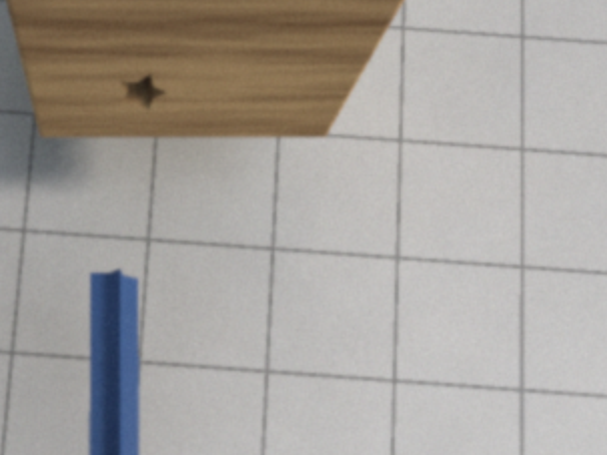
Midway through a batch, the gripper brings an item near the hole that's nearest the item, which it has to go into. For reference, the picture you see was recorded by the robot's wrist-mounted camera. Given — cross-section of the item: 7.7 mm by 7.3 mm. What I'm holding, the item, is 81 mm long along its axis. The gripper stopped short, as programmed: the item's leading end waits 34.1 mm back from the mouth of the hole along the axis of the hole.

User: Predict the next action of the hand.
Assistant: Move the item 4.9 mm right and 4.3 mm away from the camera. Then guide it straight in.

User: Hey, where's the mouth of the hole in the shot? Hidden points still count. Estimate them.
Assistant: (141,92)

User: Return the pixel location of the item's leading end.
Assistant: (112,278)

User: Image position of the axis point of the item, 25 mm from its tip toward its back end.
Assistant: (112,439)

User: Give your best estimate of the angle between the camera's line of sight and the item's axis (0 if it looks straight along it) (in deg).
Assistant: 69°

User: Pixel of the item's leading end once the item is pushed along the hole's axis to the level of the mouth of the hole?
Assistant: (111,73)

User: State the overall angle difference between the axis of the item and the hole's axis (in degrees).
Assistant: 0°
